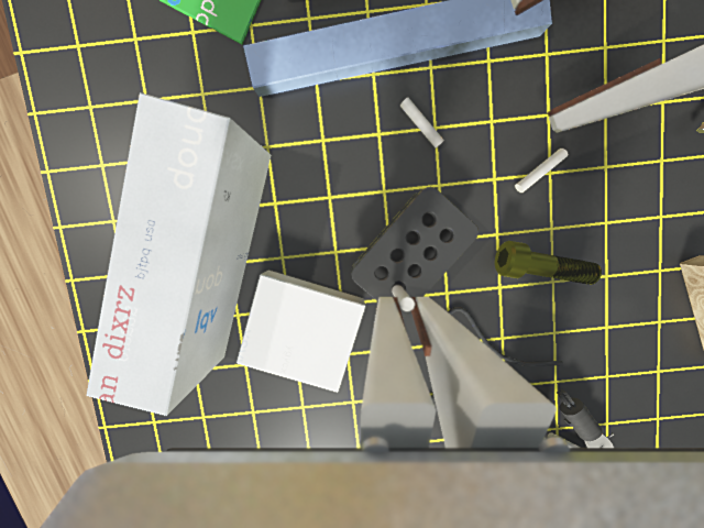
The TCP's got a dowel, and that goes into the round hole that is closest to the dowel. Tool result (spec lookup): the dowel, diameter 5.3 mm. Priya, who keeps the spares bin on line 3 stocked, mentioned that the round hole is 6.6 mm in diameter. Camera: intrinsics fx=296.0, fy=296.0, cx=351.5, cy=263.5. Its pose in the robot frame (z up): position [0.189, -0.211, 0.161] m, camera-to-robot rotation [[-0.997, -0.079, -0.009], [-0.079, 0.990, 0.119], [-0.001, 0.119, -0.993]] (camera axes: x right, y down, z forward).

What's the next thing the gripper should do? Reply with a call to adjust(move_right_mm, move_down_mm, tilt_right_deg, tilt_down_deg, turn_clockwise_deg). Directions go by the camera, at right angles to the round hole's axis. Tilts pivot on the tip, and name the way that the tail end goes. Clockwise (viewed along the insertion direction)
adjust(1.3, -0.7, 1, 1, 0)
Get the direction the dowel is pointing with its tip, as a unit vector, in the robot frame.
[-0.02, 0.02, -1.00]
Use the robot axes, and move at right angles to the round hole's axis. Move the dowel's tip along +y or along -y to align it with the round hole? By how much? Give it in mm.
-y, 0.8 mm
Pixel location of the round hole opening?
(399, 288)
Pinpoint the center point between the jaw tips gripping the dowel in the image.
(403, 301)
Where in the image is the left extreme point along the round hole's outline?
(392, 288)
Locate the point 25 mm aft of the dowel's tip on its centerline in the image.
(405, 302)
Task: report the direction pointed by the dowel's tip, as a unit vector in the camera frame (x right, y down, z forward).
[0.02, -0.10, 0.99]
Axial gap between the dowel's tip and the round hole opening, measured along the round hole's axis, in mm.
Hard to tell when looking along the axis: roughly 0 to 9 mm. A side view would help.
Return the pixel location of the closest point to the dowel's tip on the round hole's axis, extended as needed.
(400, 289)
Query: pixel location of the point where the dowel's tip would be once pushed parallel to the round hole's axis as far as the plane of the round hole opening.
(396, 289)
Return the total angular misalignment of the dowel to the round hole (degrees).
2°
